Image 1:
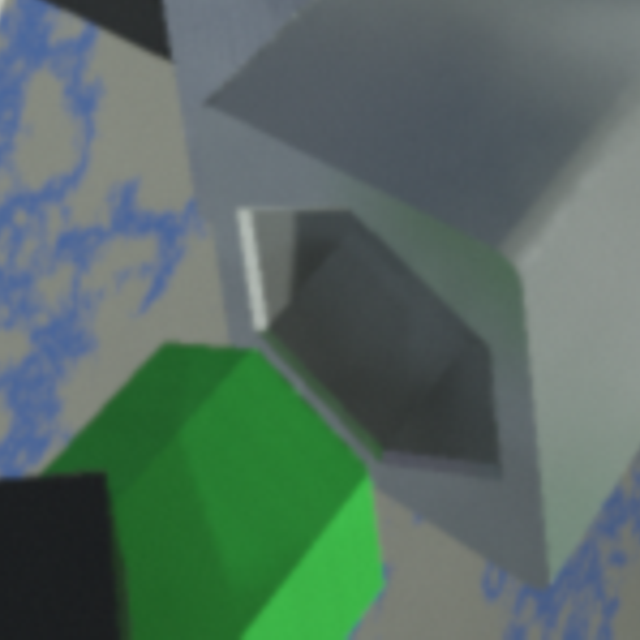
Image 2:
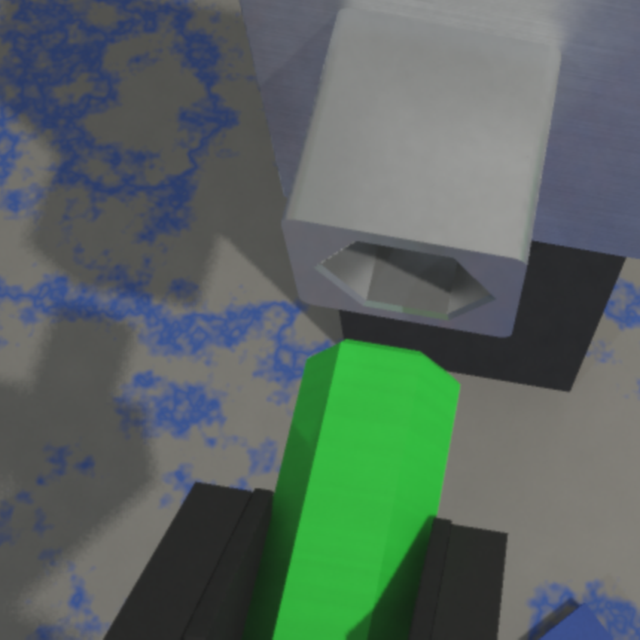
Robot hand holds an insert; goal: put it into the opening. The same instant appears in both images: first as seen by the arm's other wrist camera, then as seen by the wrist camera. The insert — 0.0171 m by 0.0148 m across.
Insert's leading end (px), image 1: x=275, y=450
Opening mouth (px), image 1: x=364, y=338
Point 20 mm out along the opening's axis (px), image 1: x=174, y=567
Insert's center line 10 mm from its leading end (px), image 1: x=174, y=572
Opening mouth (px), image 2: x=405, y=283
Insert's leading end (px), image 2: x=384, y=366
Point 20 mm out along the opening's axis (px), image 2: x=369, y=451
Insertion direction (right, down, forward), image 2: [0.14, -0.90, 0.41]
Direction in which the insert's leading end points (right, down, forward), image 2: [0.14, -0.91, 0.40]
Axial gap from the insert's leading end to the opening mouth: 10.4 mm
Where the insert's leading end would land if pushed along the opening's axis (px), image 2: x=403, y=281
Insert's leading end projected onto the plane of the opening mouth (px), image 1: x=368, y=338
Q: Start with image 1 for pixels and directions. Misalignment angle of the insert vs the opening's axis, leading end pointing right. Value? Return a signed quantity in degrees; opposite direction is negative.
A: 0
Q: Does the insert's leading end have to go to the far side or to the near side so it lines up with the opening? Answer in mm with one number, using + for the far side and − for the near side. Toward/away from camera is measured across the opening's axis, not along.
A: 0.4
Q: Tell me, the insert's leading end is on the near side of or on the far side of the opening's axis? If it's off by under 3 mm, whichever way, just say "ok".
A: ok
